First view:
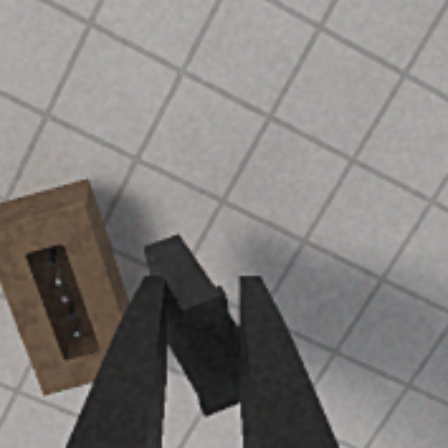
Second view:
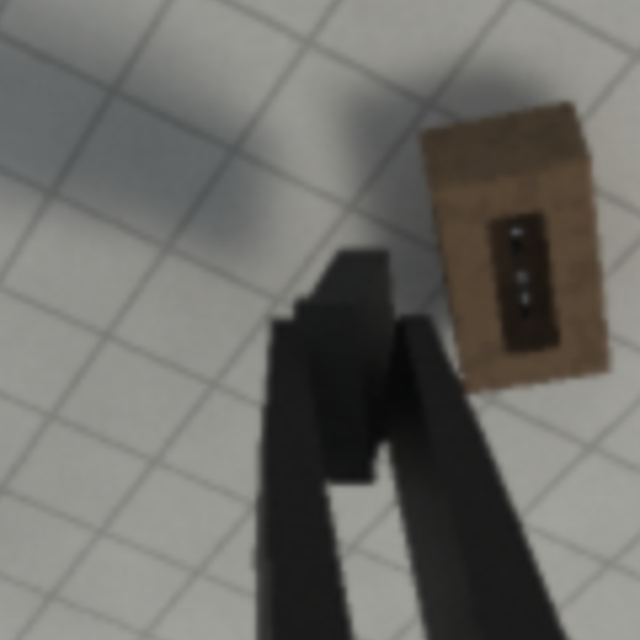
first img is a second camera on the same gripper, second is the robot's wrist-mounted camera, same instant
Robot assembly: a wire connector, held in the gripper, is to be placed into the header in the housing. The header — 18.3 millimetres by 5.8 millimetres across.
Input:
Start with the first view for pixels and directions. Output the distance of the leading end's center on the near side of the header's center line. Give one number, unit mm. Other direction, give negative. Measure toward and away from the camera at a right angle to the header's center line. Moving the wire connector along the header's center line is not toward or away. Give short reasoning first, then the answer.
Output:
The first view: leading end at (171, 288), header at (63, 303)
The second view: leading end at (370, 326), header at (524, 285)
Let g be the gap along the axis, d the offset away from the first view's camera, and s the offset to the right in the first view
s ≈ 15.7 mm
In the first view it looks -4.3 mm out along the axis: 0.42 g + 0.9 d - 0.12 s = -4.3
In the second view it looks 0.4 mm out along the axis: 0.61 g - 0.73 d - 0.3 s = 0.4
Solving: g = 3.3 mm, d = -4.2 mm
=> 4.2

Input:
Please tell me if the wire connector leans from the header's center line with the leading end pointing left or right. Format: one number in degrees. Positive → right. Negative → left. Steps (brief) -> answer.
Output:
Leading end at (171, 288)
10 mm back along its center line: (196, 328)
If it were straight, that would be at (175, 318)
The difference has a component of 22.4 px right
At about 7.35 px/mm, that's 22.4 / 7.35 = 3.0 mm
Its back end leans asin(3.0 / 10) = 17° that way, so its leading end points left
=> -17

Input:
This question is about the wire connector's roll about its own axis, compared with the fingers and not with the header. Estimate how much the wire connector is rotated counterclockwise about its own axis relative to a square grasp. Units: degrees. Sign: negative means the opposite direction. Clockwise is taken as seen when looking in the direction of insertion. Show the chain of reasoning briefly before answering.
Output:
Across its leading end, its midline runs from (154, 295) to (189, 282)
Square in the fingers, that would run from (153, 292) to (189, 284)
So it's rolled about 9° counterclockwise
=> 9

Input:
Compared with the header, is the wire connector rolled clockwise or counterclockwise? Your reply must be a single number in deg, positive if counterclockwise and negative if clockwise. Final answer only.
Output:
-3

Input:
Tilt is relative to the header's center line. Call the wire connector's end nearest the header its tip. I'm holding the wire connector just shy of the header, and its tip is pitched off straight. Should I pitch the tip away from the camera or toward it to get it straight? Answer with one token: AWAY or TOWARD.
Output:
AWAY

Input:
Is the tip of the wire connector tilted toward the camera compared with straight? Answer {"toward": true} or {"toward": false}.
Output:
{"toward": true}
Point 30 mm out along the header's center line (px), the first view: (49, 408)
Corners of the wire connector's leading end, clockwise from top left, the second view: (336, 247), (388, 246), (403, 402), (352, 401)
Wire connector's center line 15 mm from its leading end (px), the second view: (337, 388)
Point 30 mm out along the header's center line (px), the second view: (572, 481)
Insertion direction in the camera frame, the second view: [0.09, -0.63, 0.77]
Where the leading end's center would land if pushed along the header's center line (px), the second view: (368, 307)
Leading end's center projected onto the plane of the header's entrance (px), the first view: (170, 279)

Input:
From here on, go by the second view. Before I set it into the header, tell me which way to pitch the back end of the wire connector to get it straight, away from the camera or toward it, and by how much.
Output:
Away from the camera by 16°

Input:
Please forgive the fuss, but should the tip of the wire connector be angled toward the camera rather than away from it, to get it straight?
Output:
Yes
